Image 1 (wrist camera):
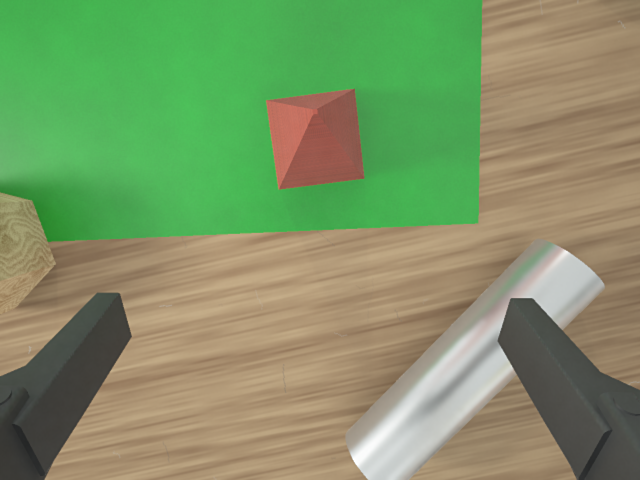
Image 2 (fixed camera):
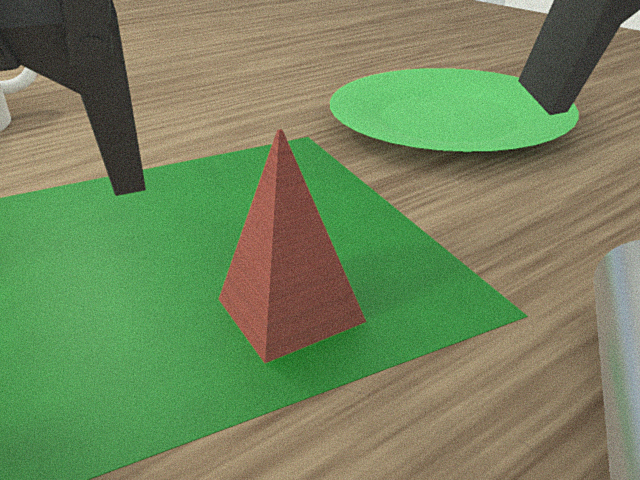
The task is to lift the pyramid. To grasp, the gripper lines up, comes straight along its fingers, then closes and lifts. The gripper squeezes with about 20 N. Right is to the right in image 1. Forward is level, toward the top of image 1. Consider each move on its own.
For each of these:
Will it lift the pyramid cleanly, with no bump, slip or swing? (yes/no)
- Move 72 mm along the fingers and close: no
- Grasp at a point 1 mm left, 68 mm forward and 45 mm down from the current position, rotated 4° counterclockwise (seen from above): yes
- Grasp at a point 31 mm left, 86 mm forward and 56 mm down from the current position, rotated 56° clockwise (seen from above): no
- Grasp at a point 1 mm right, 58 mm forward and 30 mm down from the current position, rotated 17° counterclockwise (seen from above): yes
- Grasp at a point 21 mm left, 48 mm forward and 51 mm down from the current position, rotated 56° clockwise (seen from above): no
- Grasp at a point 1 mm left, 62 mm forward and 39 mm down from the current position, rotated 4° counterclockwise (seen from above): yes
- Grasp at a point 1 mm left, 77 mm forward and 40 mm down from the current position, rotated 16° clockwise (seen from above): no
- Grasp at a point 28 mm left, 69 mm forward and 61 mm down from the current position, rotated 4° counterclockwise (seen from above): yes
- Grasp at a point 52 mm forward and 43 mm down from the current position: yes
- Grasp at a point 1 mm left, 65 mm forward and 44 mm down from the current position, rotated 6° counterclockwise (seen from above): yes
